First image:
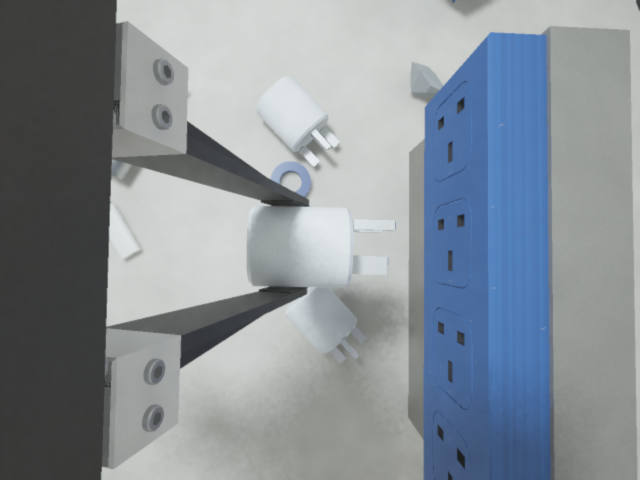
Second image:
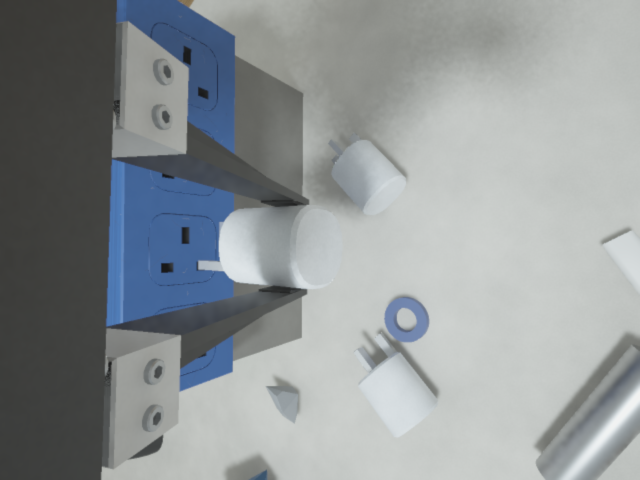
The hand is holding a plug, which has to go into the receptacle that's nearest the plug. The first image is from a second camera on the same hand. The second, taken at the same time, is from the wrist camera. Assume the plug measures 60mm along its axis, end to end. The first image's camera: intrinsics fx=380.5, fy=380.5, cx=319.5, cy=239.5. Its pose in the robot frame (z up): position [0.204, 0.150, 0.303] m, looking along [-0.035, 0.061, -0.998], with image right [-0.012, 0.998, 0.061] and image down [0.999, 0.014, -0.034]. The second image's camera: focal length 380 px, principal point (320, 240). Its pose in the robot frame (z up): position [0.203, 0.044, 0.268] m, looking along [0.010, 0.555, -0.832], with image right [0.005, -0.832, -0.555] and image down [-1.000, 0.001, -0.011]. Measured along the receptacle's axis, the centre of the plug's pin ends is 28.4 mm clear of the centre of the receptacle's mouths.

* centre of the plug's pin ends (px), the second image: (221, 245)
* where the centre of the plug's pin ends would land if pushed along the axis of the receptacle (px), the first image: (450, 249)
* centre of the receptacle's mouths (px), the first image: (450, 243)
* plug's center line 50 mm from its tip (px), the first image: (274, 246)
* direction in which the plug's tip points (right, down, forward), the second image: [-0.83, -0.01, 0.56]
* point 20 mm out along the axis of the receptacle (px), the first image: (406, 243)
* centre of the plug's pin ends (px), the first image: (387, 248)
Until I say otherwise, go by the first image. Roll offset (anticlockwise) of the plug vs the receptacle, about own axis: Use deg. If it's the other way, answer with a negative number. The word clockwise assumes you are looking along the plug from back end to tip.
-1
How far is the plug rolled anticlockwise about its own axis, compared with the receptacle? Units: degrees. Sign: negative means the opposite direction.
-1
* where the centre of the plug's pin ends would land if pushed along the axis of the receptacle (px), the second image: (185, 244)
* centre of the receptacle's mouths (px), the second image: (185, 249)
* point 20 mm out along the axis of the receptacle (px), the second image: (210, 249)
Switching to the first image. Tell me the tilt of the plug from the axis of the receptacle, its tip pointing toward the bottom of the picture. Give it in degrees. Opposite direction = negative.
0
